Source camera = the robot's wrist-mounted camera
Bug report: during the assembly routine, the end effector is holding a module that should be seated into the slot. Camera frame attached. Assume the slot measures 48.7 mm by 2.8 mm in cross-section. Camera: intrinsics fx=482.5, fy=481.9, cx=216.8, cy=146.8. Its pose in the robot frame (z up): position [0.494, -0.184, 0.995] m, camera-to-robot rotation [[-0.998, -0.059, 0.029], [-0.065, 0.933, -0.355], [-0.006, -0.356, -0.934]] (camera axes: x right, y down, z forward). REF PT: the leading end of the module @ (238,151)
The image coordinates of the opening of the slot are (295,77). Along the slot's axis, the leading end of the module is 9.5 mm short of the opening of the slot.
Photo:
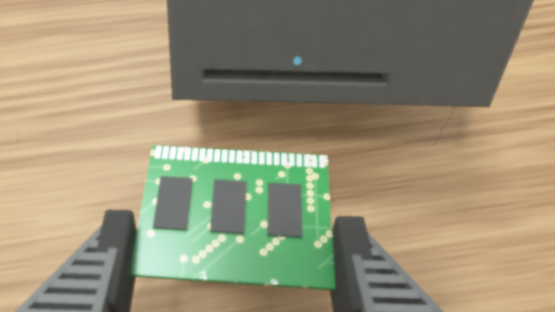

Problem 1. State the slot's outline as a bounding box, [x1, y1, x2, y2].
[203, 70, 388, 84]
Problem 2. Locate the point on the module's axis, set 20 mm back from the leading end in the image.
(234,218)
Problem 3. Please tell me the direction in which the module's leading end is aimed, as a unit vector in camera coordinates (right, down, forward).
[0.07, -0.84, 0.54]
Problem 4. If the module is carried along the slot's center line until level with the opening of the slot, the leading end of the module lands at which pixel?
(238,131)
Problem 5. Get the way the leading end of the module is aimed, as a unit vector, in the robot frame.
[-0.01, -0.98, -0.20]
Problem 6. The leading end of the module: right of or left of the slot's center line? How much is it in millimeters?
16.9 mm left
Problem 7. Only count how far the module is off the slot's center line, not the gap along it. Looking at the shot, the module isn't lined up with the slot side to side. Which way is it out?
Left
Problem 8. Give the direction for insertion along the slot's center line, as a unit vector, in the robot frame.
[0.03, -0.85, -0.53]
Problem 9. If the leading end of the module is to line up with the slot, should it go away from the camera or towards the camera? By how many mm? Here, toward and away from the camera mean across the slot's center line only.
15.6 mm towards
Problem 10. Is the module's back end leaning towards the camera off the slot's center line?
No
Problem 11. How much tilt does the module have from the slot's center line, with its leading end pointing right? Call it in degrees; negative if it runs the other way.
5
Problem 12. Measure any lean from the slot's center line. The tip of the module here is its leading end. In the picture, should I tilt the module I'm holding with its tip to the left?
Yes
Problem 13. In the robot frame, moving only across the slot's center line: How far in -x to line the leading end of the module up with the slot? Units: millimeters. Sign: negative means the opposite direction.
14.0
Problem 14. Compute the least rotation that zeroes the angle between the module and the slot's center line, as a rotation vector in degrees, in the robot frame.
[20, -1, 2]
